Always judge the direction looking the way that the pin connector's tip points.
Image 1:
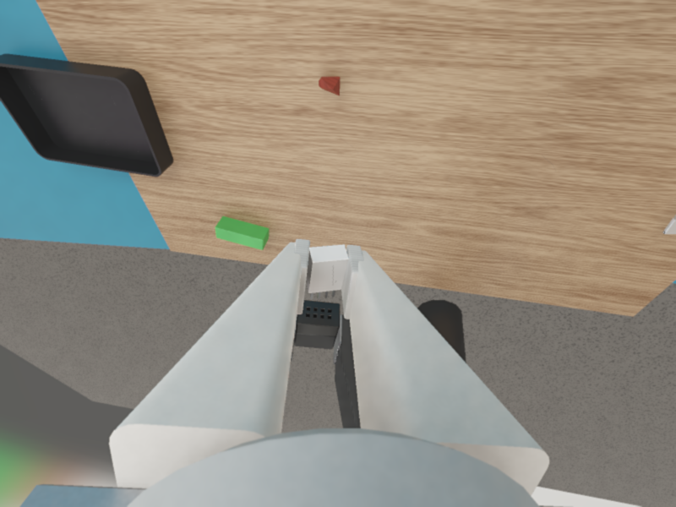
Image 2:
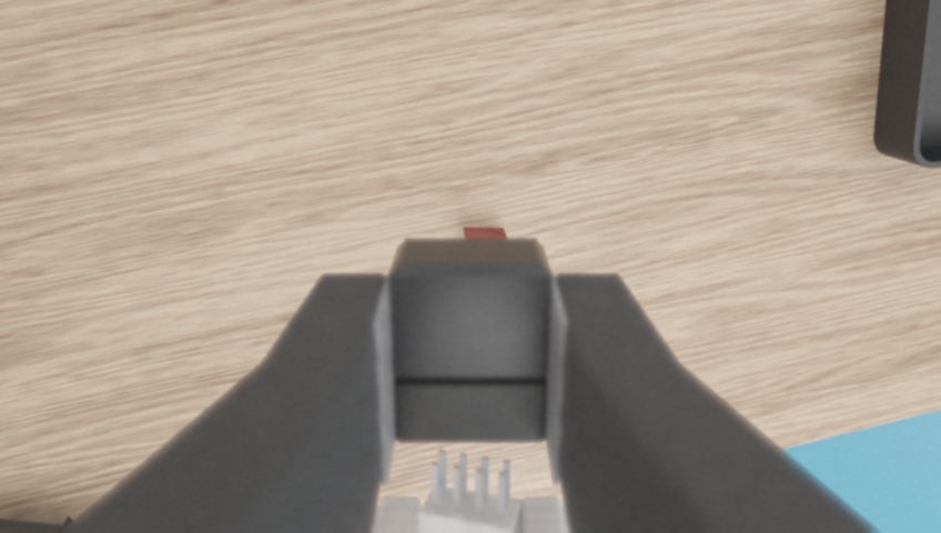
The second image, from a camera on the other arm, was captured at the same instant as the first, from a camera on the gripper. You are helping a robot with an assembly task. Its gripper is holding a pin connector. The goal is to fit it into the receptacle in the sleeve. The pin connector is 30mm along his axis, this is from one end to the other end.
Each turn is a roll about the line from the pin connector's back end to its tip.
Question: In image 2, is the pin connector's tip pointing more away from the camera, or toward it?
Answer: Toward
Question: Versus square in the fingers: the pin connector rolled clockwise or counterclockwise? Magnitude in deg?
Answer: 15 degrees counterclockwise
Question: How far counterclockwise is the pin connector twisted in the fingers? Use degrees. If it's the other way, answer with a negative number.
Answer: 15
